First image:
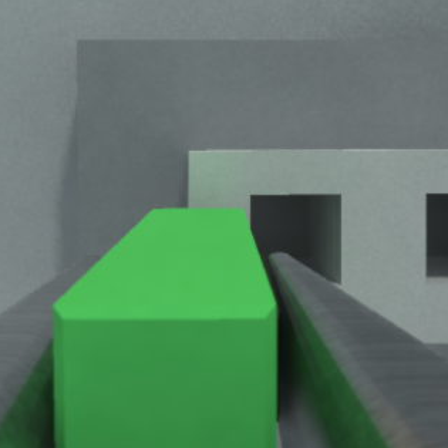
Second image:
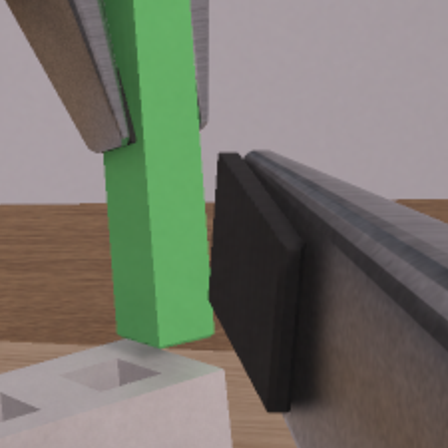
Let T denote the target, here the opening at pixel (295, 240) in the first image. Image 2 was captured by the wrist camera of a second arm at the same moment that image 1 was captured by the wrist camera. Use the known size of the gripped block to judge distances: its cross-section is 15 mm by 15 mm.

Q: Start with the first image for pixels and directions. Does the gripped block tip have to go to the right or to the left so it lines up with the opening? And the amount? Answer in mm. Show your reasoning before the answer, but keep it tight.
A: Tip at (198, 252), opening at (295, 240)
Gap along the axis ≈ 3.9 mm
Pushed straight in, it lands at (198, 249)
Its miss has a component of 97.7 px to the left
Scale that way ≈ 5.77 px/mm
Offset = 97.7 / 5.77 = 16.9 mm
Answer: Right, 16.9 mm
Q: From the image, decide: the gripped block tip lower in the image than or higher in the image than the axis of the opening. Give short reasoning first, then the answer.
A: Tip at (198, 252), opening at (295, 240)
Gap along the axis ≈ 3.9 mm
Pushed straight in, it lands at (198, 249)
Its miss has a component of 9.6 px toward the bottom of the picture
Scale that way ≈ 5.76 px/mm
Offset = 9.6 / 5.76 = 1.7 mm
Answer: Lower
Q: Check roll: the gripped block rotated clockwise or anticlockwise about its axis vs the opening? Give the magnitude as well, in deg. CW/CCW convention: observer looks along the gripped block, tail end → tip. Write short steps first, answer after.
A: Across its tip, its midline runs from (159, 252) to (238, 252)
Matched to the opening, that would run from (159, 252) to (238, 252)
So it's rolled about 0°
Answer: 0 deg
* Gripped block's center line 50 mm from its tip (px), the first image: (187, 307)
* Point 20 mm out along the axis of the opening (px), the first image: (312, 253)
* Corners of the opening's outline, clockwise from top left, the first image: (250, 194), (341, 194), (341, 284), (250, 285)
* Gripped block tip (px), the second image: (165, 337)
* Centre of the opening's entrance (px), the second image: (109, 374)
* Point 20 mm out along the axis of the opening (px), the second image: (99, 282)
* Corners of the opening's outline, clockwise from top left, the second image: (57, 375), (116, 358), (161, 373), (100, 391)
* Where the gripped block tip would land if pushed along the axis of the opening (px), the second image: (167, 354)
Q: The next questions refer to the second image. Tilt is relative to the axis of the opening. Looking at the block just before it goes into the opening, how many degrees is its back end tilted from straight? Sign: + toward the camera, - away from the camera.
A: -2°
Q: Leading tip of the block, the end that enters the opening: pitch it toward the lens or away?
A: Away
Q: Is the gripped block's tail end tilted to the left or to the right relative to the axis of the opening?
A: Right
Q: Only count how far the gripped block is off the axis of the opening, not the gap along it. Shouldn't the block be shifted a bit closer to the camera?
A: Yes
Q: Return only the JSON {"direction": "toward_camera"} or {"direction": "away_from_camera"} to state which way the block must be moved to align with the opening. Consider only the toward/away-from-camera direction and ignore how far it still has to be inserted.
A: {"direction": "toward_camera"}
